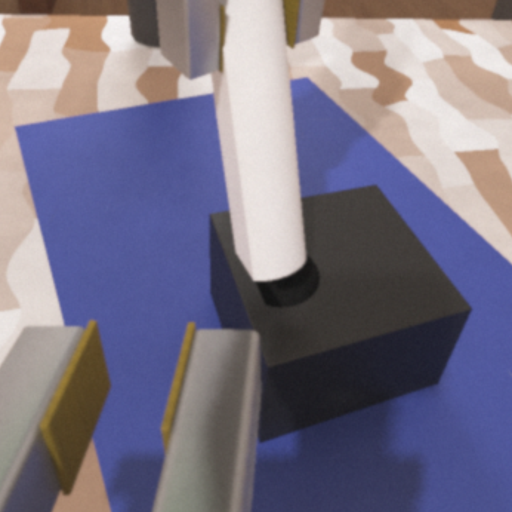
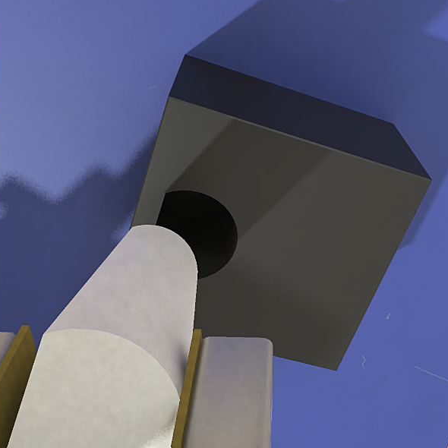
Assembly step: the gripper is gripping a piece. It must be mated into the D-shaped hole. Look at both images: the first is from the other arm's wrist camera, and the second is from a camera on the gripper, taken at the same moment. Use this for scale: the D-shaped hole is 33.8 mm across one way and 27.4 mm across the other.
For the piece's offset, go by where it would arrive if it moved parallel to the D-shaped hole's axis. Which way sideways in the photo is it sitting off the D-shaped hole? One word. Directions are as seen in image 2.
left
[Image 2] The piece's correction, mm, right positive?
9.1 mm
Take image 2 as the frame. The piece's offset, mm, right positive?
-9.1 mm
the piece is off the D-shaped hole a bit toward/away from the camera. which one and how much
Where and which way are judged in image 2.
away, 5.1 mm
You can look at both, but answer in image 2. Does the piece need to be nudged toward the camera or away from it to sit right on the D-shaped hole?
Toward it
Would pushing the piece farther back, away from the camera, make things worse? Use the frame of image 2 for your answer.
Yes
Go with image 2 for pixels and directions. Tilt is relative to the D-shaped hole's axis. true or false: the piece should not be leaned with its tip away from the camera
true
